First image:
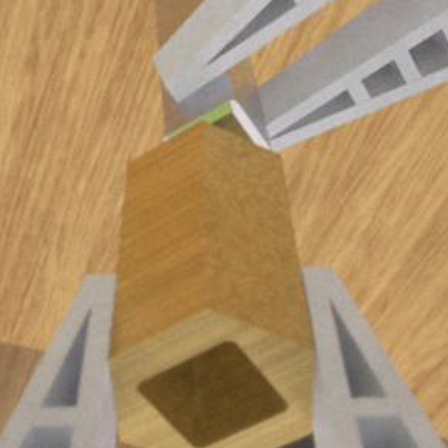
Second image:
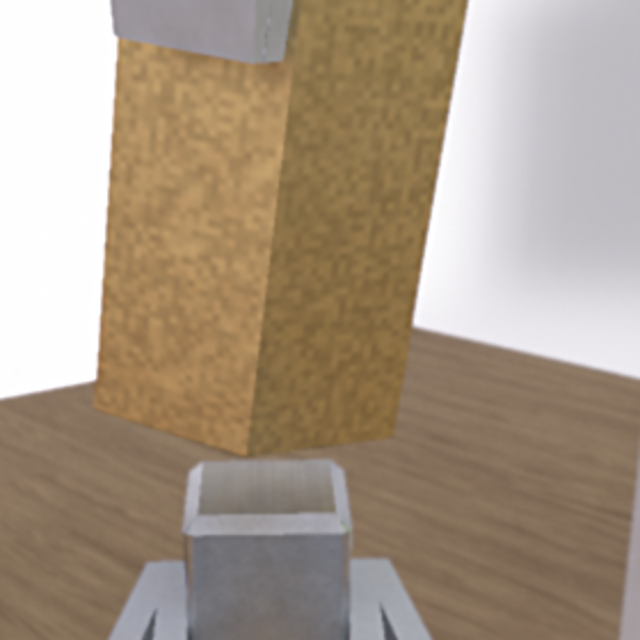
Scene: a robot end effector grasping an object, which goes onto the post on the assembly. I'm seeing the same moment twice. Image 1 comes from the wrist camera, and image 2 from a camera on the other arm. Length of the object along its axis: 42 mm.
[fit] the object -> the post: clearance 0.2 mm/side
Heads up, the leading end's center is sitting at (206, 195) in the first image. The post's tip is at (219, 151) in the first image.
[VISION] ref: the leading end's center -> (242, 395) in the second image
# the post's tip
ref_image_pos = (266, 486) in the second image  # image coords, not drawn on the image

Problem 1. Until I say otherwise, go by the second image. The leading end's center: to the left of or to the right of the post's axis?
Left
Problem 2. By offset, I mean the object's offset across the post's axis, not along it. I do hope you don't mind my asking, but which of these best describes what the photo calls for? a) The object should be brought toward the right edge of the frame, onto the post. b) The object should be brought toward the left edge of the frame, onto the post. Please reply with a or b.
a
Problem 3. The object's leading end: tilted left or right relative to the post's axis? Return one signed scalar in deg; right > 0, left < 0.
-7
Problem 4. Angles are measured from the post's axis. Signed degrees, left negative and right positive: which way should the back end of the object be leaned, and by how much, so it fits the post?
-7°
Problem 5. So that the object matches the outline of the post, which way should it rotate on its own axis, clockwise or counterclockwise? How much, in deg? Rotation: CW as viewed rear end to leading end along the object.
1° clockwise
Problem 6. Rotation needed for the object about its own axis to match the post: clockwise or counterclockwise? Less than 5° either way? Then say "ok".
ok
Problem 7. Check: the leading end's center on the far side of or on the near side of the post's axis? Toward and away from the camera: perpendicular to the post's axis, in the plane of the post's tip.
Far side
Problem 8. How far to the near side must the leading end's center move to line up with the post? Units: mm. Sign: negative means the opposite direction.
4.1
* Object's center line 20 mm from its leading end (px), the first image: (209, 276)
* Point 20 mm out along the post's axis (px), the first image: (233, 237)
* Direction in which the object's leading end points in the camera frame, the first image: [0.00, -0.59, 0.81]
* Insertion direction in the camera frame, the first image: [-0.06, -0.68, 0.73]
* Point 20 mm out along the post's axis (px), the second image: (263, 230)
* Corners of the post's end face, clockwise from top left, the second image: (201, 460), (331, 459), (338, 513), (195, 515)
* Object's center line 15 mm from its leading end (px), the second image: (264, 204)
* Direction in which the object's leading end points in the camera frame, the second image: [-0.11, 0.89, 0.45]
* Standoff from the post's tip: 6.1 mm
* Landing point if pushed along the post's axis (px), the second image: (244, 466)
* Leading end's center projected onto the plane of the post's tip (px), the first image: (203, 170)
